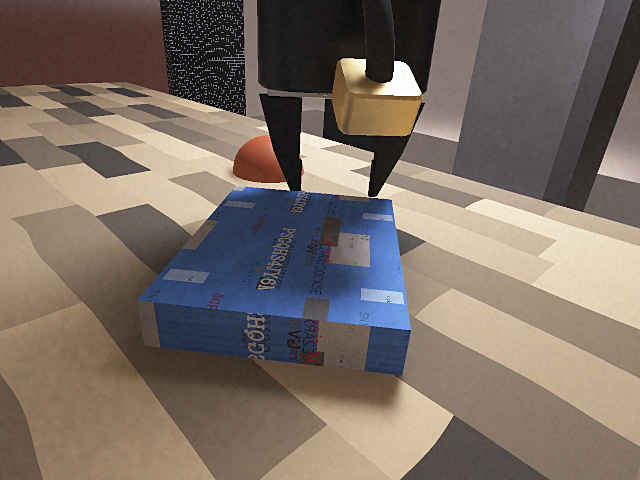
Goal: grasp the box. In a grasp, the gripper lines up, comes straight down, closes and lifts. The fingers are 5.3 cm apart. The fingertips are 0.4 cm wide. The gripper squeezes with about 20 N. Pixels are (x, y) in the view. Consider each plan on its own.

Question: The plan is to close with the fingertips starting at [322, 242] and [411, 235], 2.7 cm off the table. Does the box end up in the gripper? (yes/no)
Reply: no

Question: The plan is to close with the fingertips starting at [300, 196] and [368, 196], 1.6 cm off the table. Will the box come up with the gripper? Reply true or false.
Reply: false
